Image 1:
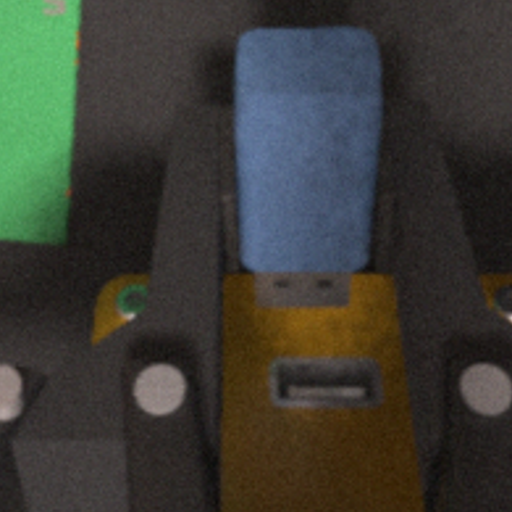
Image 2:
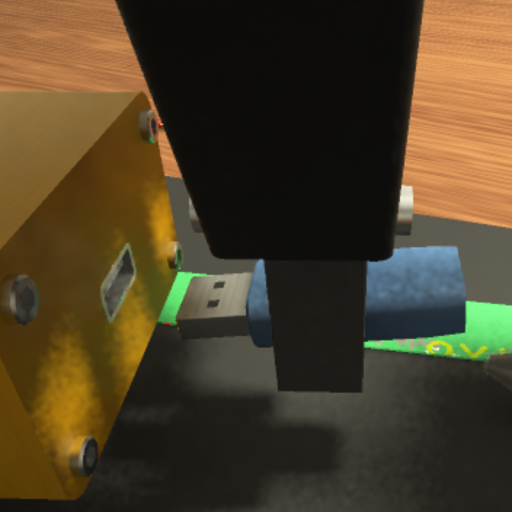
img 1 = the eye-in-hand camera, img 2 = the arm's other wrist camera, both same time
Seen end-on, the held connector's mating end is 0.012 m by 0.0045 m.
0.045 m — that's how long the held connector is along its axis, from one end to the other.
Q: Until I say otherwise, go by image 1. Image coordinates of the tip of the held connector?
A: (301, 291)
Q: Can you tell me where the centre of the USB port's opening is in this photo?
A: (325, 382)
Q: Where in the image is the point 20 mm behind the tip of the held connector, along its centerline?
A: (304, 201)
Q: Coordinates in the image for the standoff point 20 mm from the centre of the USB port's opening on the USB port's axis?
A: (327, 283)
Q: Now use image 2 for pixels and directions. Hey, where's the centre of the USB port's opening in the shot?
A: (119, 281)
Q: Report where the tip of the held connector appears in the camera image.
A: (186, 307)
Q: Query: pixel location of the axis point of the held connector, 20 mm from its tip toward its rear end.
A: (303, 299)
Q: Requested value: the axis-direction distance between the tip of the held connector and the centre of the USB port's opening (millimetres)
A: 9.0
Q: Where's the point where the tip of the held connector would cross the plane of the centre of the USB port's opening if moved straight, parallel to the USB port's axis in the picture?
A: (134, 306)
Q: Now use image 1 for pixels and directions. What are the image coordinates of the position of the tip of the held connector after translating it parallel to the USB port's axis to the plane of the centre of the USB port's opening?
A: (301, 334)
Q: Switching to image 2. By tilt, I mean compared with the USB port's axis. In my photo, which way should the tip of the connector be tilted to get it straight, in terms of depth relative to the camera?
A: Toward the camera
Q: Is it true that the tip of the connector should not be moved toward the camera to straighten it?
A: No
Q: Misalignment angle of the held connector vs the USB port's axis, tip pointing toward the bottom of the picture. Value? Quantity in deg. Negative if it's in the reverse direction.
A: 5
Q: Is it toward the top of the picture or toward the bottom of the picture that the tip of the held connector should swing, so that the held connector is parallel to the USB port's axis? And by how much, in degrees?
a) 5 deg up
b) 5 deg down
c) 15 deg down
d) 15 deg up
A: a
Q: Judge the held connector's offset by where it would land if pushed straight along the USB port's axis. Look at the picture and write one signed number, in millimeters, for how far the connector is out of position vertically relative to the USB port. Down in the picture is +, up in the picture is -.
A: +4.0 mm
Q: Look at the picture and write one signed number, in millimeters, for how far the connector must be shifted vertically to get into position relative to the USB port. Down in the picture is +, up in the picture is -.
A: -4.0 mm
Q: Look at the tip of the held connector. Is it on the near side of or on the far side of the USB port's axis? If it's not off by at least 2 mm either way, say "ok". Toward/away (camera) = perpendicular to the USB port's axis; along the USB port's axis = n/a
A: Far side
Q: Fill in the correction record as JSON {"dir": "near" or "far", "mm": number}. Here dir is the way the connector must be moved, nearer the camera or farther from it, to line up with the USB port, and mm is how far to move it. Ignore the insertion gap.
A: {"dir": "near", "mm": 6.3}
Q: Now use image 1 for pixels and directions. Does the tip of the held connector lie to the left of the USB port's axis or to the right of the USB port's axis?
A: Left
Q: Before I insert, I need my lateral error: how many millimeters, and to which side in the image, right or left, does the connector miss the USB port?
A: 3.2 mm, left
